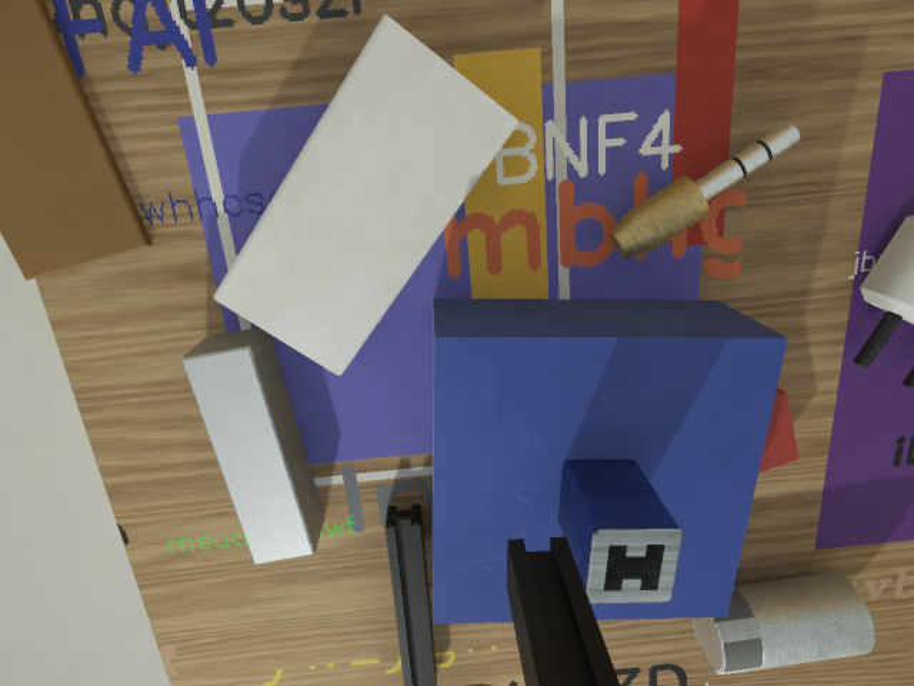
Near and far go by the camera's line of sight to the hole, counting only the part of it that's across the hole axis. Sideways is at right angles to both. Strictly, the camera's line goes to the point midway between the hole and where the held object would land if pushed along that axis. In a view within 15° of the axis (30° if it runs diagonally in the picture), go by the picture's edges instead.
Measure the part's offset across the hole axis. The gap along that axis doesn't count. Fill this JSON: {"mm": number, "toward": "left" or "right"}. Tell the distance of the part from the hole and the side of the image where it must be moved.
{"mm": 18.1, "toward": "right"}

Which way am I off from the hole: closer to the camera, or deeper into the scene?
Closer to the camera.

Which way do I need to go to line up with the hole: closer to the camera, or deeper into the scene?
Deeper into the scene.

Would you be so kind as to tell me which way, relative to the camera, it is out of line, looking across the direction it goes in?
Toward the camera
